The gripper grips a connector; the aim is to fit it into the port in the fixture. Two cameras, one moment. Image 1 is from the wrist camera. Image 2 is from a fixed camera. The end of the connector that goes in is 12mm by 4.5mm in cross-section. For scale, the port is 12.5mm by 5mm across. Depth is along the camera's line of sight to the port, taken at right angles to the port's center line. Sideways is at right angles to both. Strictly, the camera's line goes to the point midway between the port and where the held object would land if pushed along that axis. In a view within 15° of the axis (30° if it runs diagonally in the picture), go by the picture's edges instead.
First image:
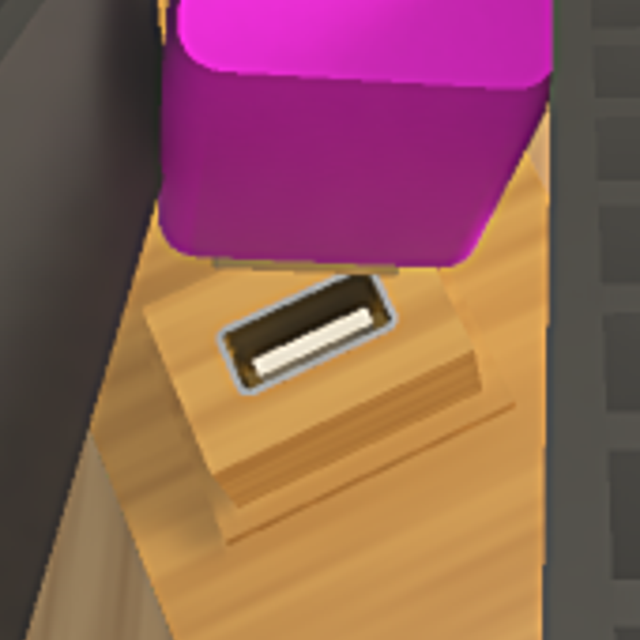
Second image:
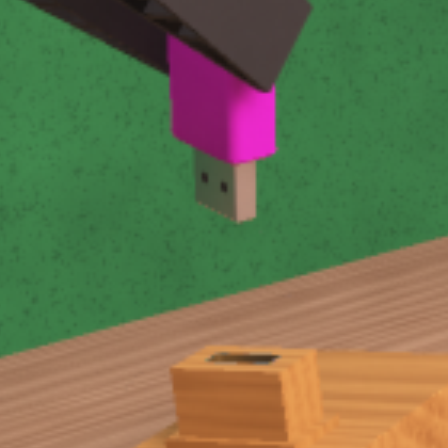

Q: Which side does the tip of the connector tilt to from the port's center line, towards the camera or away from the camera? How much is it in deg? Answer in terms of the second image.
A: Away, 10°

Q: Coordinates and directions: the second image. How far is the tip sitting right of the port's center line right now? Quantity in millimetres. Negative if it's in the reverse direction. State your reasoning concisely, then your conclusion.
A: Tip at (225, 210), port at (243, 358)
Gap along the axis ≈ 28.2 mm
Pushed straight in, it lands at (246, 364)
Its miss has a component of 2.2 px right
Scale that way ≈ 5.62 px/mm
Offset = 2.2 / 5.62 = 0.4 mm
So: 0.4

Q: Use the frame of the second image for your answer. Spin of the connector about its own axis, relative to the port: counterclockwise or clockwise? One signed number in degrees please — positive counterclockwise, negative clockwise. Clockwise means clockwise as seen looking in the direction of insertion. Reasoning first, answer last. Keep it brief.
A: Across its tip, its midline runs from (215, 213) to (236, 207)
Matched to the port, that would run from (219, 214) to (231, 205)
So it's rolled about 26° clockwise
So: -26

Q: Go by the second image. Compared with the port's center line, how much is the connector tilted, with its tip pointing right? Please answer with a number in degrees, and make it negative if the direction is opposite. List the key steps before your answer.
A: Tip at (225, 210)
20 mm back along its center line: (222, 100)
If it were straight, that would be at (210, 95)
The difference has a component of 10.8 px right
At about 5.92 px/mm, that's 10.8 / 5.92 = 1.8 mm
Its rear end leans asin(1.8 / 20) = 5° that way, so its tip points left
So: -5

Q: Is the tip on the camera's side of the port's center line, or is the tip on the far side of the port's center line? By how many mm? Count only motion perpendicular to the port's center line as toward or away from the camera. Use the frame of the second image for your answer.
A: Camera's side, 4.2 mm

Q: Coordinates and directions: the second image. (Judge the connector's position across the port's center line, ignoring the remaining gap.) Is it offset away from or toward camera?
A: Toward
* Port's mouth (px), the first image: (307, 328)
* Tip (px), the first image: (307, 240)
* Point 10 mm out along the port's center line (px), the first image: (289, 291)
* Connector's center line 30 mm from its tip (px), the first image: (349, 75)
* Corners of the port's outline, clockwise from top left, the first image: (220, 335), (367, 266), (393, 322), (245, 392)
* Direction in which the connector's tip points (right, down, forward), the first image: [-0.18, 0.37, 0.91]
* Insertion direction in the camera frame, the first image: [0.02, 0.40, 0.91]
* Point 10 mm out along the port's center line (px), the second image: (236, 305)
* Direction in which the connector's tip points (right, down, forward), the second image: [-0.07, 0.86, 0.51]
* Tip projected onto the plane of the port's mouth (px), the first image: (353, 354)

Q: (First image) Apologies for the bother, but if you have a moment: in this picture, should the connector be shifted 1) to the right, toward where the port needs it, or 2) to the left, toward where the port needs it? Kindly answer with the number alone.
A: 2
